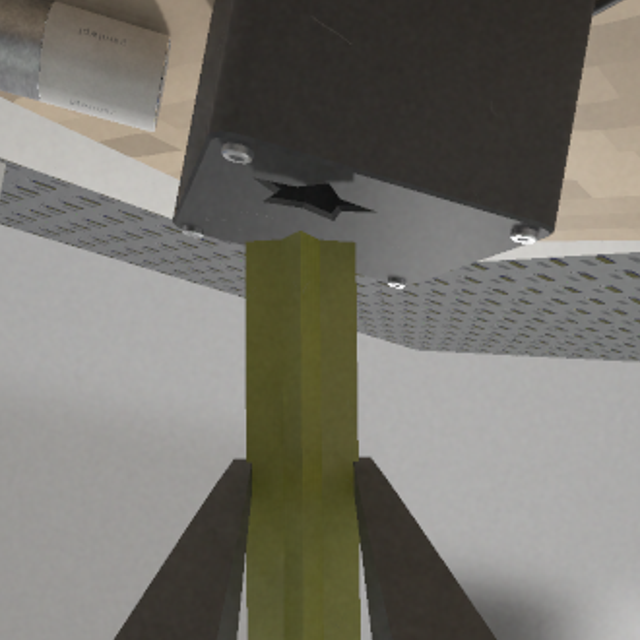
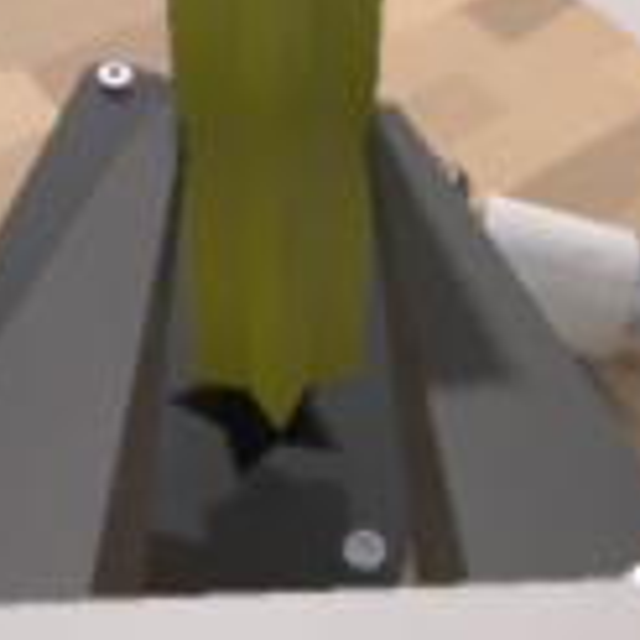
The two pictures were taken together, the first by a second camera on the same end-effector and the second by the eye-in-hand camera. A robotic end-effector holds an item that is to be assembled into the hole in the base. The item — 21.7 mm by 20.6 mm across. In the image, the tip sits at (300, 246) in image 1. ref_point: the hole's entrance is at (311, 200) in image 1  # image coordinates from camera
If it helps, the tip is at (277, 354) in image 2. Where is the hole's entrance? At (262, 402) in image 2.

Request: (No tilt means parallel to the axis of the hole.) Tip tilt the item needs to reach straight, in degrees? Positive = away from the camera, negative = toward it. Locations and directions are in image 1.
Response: -2.8°
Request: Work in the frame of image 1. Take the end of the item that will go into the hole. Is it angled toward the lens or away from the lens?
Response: Away from the lens
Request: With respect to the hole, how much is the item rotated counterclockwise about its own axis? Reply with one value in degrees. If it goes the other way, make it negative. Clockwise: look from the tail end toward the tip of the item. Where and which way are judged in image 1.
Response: 14.7
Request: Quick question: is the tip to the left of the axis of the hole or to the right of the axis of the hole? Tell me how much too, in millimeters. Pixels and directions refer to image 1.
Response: left, 0.3 mm
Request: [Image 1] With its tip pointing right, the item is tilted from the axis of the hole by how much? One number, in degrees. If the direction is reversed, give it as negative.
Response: -10.8
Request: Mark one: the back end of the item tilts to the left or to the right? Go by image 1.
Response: right
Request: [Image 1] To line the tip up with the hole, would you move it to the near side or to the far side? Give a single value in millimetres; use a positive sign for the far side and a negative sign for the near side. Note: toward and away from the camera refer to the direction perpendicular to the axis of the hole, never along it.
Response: -1.0
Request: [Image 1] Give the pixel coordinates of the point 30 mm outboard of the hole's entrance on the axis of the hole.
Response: (283, 347)
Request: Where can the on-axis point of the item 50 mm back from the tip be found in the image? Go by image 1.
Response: (303, 497)
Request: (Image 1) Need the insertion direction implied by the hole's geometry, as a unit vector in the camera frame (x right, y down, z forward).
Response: [0.18, -0.98, 0.03]
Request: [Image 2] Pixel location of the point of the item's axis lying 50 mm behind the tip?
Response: (275, 87)
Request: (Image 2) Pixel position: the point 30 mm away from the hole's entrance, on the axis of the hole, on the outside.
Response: (306, 258)
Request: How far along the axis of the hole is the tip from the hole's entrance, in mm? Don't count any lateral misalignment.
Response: 9.3 mm
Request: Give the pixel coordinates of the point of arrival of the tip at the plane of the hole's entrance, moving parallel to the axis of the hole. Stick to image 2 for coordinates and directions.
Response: (265, 396)
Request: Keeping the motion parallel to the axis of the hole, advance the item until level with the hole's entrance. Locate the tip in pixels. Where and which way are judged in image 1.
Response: (309, 201)
